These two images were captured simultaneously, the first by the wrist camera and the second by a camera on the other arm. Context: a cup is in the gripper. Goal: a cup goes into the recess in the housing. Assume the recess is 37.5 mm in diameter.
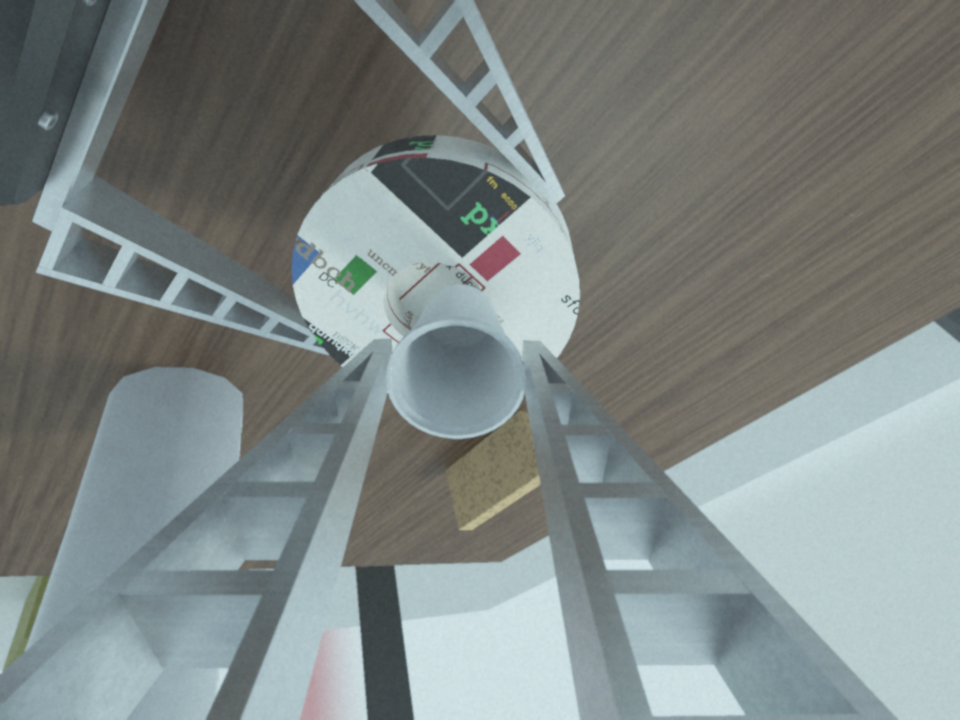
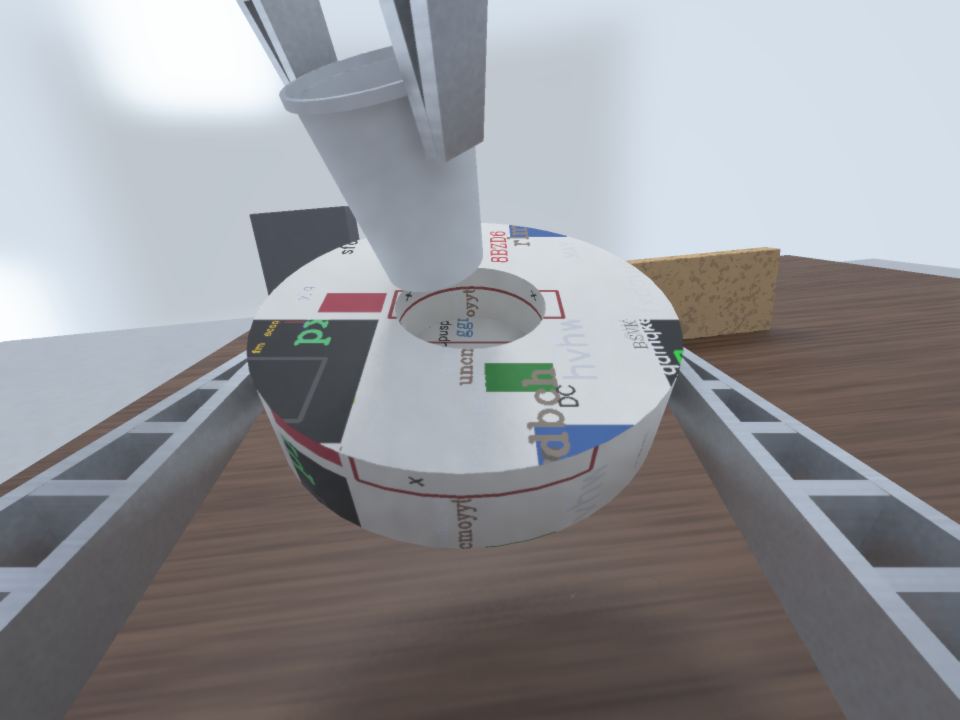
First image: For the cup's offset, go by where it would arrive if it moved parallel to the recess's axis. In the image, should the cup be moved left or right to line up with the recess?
Left
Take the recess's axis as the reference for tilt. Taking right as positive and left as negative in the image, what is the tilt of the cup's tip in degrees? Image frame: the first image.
-2°
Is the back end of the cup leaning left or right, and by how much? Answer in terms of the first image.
Right, 2°
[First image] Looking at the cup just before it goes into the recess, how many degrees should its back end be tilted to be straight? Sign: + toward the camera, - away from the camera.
-12°
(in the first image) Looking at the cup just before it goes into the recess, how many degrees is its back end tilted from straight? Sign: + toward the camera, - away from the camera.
+12°
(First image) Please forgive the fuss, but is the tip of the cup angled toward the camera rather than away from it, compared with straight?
No
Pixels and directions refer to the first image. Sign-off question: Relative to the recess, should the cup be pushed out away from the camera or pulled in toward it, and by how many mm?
Out away from the camera, 4 mm
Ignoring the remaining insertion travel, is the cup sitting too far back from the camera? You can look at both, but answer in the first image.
No.
